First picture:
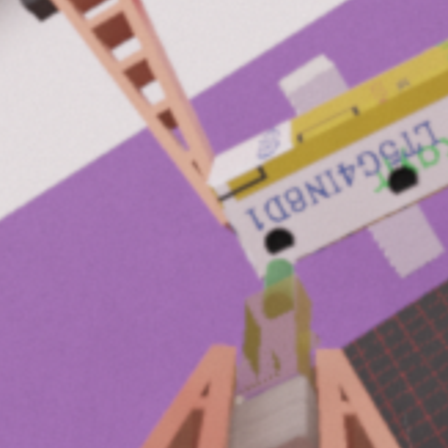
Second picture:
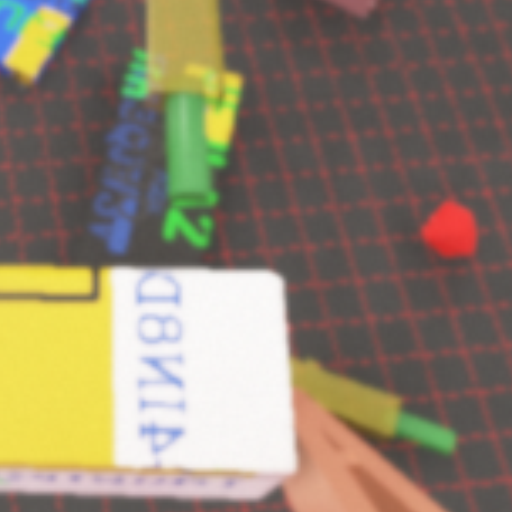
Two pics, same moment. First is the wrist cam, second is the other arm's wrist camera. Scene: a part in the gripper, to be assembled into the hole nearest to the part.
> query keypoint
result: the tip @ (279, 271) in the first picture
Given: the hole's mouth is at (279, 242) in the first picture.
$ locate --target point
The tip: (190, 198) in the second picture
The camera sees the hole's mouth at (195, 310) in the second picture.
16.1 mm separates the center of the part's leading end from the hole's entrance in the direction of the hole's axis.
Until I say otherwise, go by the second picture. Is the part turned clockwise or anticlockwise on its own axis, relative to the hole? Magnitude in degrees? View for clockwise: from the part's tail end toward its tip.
0°
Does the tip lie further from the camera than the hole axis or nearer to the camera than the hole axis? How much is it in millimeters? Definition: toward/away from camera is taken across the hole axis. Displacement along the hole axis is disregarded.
0.4 mm further
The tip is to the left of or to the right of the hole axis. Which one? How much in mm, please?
0.1 mm left
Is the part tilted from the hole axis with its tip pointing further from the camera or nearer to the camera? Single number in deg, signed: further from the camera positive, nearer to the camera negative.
0
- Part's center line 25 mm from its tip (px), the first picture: (277, 323)
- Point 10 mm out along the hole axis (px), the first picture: (279, 258)
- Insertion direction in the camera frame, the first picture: [0.00, -0.20, 0.98]
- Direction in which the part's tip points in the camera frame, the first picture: [0.00, -0.20, 0.98]
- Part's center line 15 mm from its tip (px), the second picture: (185, 101)
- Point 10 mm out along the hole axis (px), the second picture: (192, 239)
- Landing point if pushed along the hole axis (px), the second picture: (195, 311)
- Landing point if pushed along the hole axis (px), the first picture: (280, 243)
